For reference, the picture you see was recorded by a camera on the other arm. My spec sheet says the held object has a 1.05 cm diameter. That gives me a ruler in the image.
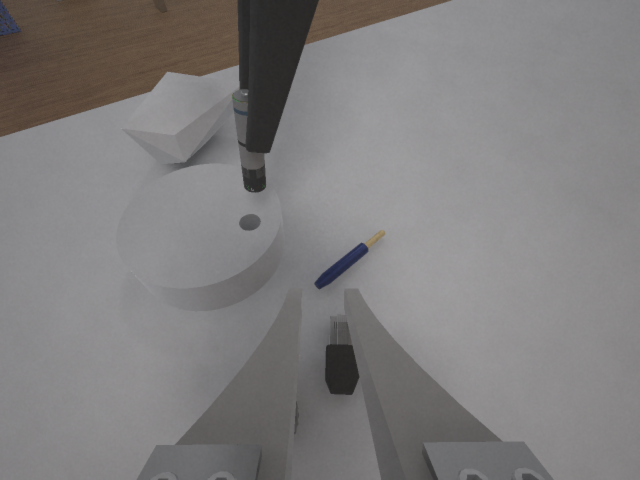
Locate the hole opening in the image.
(249, 222)

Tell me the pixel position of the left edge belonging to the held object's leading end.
(244, 187)

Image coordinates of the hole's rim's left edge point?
(239, 224)

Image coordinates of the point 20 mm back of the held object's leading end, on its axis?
(251, 150)

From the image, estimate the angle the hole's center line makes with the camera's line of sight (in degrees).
40

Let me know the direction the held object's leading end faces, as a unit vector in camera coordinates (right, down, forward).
[-0.09, 0.63, 0.77]

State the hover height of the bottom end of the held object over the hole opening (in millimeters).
26

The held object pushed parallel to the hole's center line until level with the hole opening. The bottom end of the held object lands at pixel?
(262, 220)

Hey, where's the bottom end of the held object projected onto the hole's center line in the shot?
(240, 187)

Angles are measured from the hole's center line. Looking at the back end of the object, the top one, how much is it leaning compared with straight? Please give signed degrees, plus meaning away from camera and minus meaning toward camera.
+2°

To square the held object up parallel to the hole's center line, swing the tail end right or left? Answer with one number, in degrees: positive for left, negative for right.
5

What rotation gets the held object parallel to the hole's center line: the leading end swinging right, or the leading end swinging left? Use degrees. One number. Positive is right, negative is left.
5
